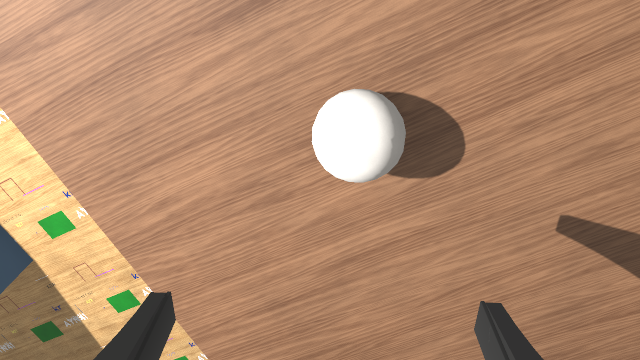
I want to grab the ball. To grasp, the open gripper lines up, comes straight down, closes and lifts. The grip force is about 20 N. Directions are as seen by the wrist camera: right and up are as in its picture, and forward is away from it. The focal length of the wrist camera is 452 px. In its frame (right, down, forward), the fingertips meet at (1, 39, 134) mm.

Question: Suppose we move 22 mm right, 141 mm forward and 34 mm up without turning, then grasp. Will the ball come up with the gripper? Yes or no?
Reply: No

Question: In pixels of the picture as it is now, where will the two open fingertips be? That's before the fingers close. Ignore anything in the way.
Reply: (284, 185) and (432, 189)

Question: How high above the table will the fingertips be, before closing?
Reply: 37 mm
